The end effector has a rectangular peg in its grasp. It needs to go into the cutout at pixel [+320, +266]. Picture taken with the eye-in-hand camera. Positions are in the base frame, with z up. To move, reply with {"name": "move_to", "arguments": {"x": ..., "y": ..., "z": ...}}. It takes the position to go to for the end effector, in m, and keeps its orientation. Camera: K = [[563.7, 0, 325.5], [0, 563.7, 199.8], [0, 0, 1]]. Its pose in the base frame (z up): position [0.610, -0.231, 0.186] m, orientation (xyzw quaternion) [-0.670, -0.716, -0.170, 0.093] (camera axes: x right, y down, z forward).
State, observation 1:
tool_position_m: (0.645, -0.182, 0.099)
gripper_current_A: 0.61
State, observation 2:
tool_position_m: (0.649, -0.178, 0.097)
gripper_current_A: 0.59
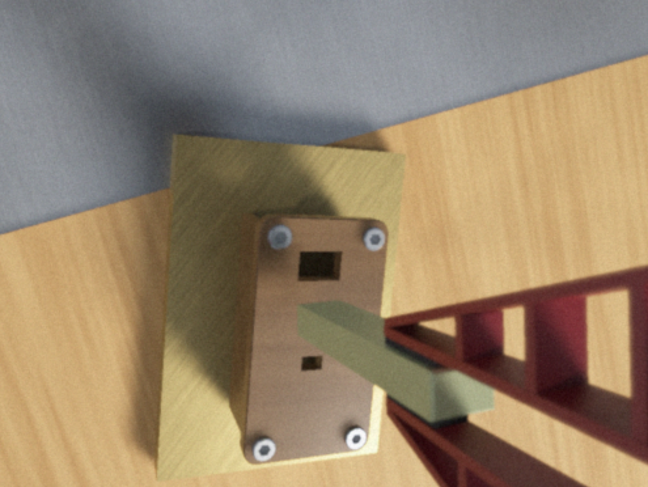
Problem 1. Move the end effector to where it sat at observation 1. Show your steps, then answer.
Now at (0.649, -0.178, 0.097)
Move by (-0.004, -0.004, 0.002)
x: 0.649 - 0.004 = 0.645
y: -0.178 - 0.004 = -0.182
z: 0.097 + 0.002 = 0.099
Answer: {"name": "move_to", "arguments": {"x": 0.645, "y": -0.182, "z": 0.099}}
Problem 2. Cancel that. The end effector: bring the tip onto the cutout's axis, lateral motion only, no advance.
{"name": "move_to", "arguments": {"x": 0.638, "y": -0.174, "z": 0.097}}
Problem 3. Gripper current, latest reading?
0.59 A
